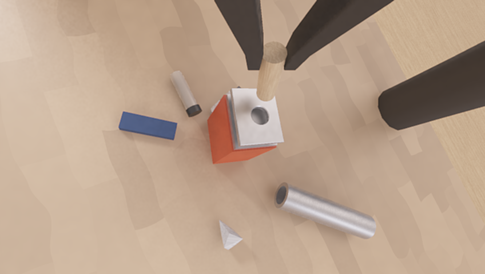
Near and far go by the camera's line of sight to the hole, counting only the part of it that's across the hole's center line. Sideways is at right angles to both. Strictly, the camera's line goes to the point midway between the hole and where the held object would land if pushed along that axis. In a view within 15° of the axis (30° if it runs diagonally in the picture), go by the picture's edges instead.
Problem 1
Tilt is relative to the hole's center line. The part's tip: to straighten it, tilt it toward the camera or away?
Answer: Toward, by 14°.
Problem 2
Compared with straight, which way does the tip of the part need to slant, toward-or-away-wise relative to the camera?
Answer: Toward the camera
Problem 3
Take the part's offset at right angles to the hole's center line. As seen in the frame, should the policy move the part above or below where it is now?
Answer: Below
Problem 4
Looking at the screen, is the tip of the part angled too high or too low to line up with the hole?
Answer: Too low
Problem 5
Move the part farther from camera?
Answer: No
